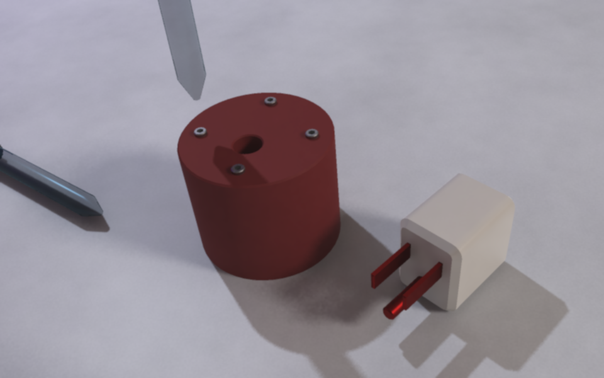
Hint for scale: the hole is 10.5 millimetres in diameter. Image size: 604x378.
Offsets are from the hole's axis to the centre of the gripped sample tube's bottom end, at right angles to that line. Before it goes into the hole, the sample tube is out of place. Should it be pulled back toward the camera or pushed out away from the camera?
Pulled back

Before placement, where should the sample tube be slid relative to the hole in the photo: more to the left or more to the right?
It should be slid more to the right.

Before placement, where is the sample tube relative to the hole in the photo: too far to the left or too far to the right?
It's too far to the left.

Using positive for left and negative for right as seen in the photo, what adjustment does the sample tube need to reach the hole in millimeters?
-13.9 mm
